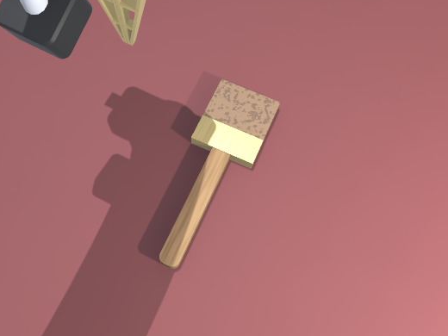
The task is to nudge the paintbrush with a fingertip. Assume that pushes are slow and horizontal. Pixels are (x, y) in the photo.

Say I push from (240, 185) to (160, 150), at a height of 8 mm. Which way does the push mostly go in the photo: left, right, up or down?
left

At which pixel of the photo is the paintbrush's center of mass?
(222, 150)

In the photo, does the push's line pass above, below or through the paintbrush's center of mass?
Below it

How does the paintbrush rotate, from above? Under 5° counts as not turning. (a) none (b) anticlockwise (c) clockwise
c
